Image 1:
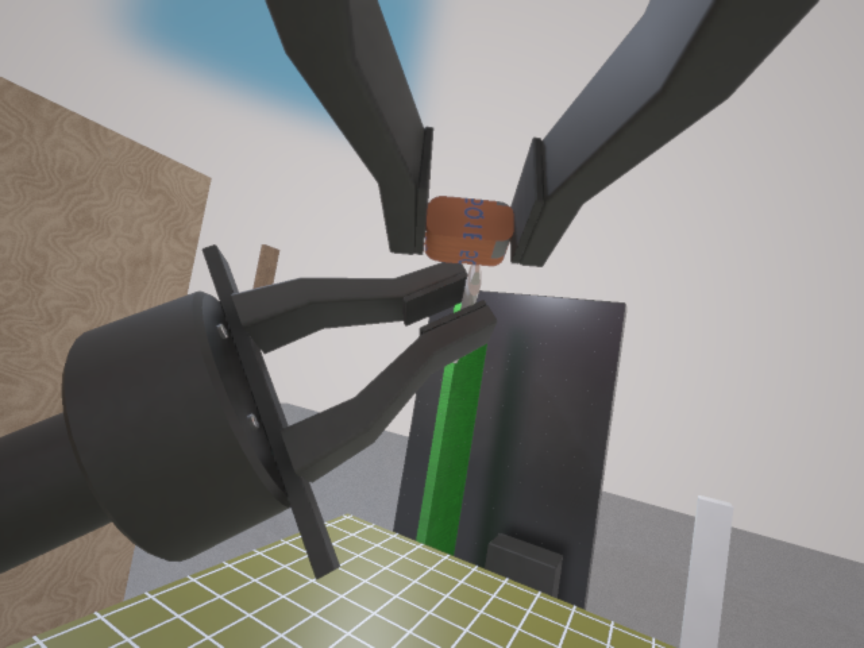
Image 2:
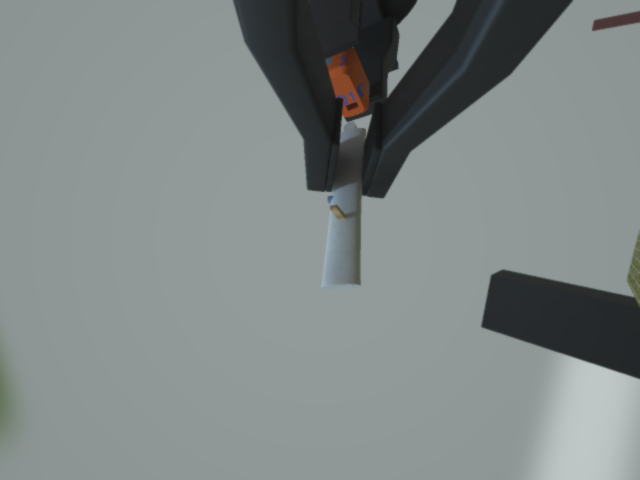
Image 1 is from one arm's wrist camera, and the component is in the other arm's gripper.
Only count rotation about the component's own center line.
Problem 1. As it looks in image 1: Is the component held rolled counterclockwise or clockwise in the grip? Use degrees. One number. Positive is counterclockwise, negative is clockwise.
-31
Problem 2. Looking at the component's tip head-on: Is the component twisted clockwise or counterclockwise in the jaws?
clockwise
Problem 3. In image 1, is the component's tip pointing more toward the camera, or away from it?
toward
